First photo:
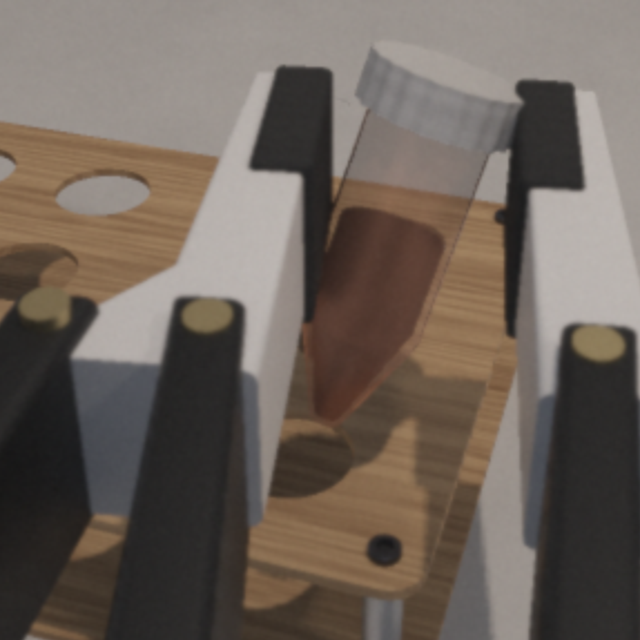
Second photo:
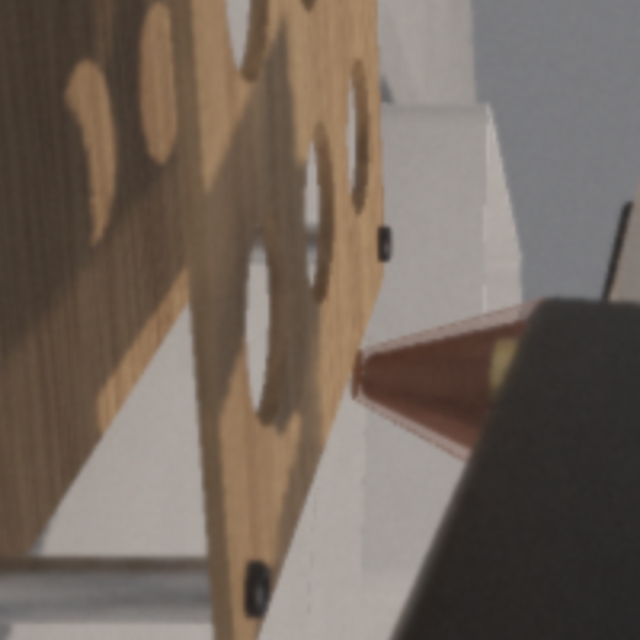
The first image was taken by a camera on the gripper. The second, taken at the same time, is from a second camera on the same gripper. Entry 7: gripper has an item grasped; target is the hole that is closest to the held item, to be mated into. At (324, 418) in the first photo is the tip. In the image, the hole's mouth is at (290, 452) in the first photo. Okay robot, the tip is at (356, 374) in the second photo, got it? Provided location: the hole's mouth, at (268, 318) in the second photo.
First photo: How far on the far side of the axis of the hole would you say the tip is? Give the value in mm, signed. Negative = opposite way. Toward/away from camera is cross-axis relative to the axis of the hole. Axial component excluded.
-2

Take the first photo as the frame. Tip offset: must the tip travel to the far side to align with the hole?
Yes

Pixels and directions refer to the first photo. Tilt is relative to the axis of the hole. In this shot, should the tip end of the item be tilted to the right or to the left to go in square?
It should be tilted to the right.

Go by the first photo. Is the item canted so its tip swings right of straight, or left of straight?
Left

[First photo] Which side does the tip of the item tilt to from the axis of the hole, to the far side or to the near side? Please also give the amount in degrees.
Near side, 11 degrees

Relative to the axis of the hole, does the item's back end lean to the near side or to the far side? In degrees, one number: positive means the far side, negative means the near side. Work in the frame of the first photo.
11
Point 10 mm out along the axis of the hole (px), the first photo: (290, 390)
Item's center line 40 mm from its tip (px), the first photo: (426, 135)
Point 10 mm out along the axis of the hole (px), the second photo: (396, 318)
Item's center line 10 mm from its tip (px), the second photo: (477, 388)
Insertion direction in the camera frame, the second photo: [-1.00, -0.01, -0.04]
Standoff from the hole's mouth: 7 mm
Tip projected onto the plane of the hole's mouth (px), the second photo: (271, 374)
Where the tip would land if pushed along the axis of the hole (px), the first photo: (324, 460)

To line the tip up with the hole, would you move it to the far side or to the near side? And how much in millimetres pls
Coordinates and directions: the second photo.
Near side, 2 mm
